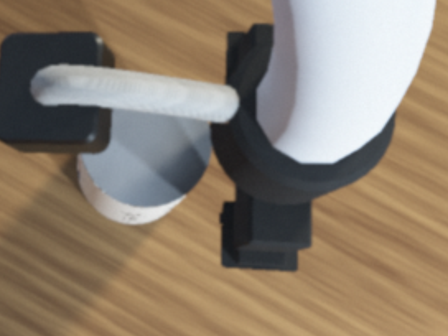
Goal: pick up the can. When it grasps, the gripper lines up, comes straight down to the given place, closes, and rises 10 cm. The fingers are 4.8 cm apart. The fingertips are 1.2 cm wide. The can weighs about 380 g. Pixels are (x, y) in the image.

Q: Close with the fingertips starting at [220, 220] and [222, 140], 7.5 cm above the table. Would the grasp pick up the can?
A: No.
